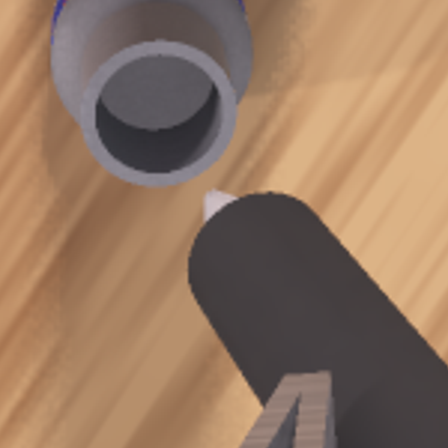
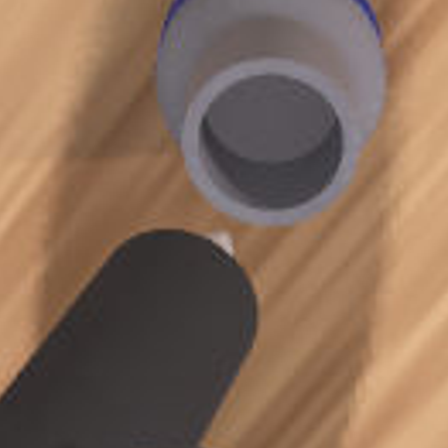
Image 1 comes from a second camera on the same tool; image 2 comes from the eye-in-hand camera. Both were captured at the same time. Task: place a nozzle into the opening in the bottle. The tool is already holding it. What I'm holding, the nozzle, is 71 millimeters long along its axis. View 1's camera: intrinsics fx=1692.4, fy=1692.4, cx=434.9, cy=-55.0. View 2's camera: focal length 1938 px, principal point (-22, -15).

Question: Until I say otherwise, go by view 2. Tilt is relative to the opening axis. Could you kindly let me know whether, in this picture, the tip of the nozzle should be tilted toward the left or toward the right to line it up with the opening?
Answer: The tip should be tilted toward the left.

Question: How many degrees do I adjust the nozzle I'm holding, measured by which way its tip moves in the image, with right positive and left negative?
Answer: -12°

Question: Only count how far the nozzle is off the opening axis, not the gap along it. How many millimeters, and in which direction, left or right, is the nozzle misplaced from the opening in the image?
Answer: 4.7 mm, left

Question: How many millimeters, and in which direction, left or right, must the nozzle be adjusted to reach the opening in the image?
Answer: 4.7 mm, right

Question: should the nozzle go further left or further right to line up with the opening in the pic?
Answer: further right
